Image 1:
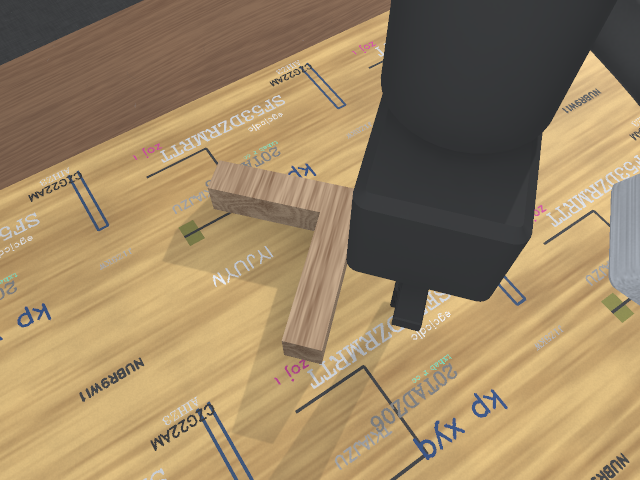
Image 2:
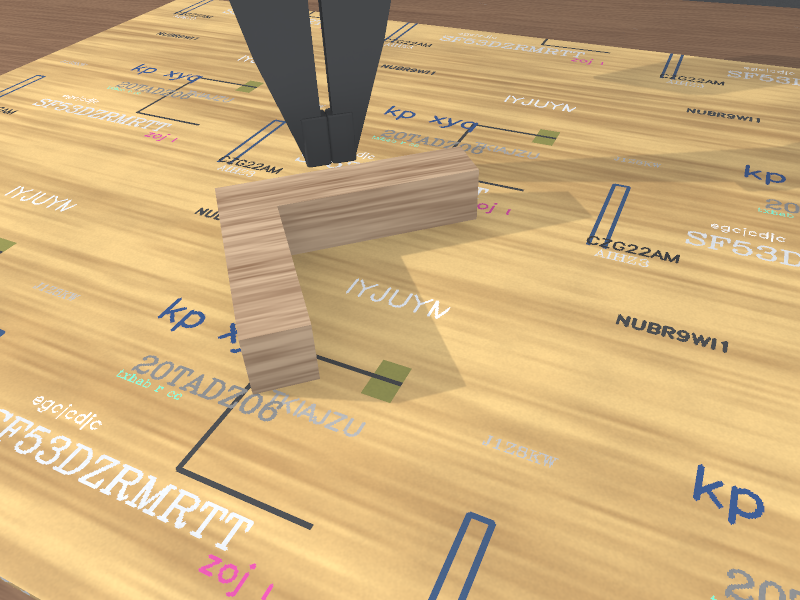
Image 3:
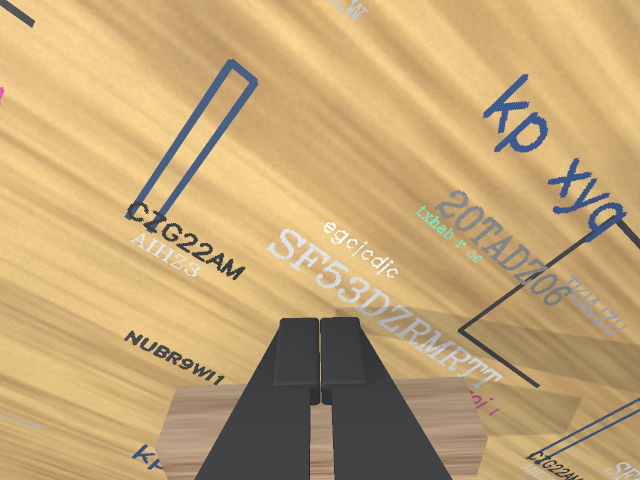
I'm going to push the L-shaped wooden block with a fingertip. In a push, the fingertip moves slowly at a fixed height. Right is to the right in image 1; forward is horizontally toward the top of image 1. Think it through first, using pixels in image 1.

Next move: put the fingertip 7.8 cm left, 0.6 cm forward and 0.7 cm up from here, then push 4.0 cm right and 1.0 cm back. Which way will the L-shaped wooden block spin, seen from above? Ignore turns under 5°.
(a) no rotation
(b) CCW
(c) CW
Center of mass: (301, 238)
Path: (239, 273) to (323, 293)
Looking along the push, its line passes 2.9 cm right of the center of mass.
Pushing on the right turns it counterclockwise.
Answer: b
